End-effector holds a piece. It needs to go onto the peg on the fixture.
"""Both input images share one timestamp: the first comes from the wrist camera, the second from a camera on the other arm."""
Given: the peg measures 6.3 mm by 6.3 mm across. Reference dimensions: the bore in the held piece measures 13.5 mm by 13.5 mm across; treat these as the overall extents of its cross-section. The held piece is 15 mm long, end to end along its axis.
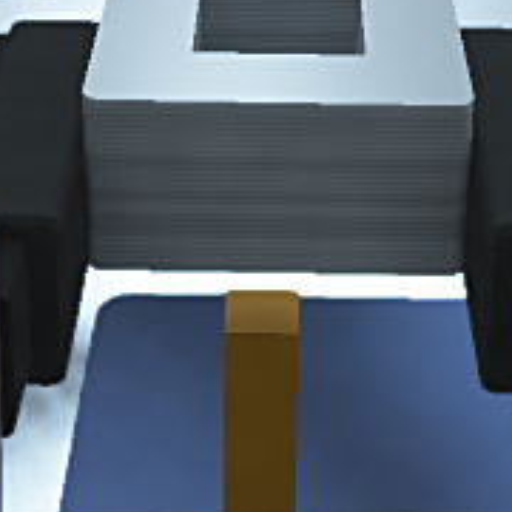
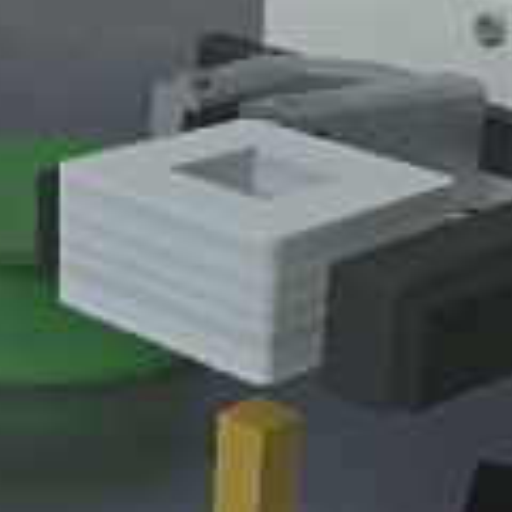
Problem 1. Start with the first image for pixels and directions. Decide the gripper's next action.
It's lined up and straight, so guide it straight on.
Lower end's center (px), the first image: [276, 175]
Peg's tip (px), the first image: [262, 310]
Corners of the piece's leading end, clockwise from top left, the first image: [121, 90], [435, 95], [466, 280], [83, 273]
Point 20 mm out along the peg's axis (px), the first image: [265, 98]
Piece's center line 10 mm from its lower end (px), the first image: [278, 67]
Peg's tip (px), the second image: [260, 414]
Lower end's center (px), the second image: [252, 306]
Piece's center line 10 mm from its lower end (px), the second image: [257, 215]
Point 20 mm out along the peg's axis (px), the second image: [270, 237]
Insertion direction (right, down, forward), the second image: [-0.07, 0.93, 0.37]
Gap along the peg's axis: 12 mm
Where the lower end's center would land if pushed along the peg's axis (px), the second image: [246, 413]
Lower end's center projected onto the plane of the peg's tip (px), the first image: [274, 303]
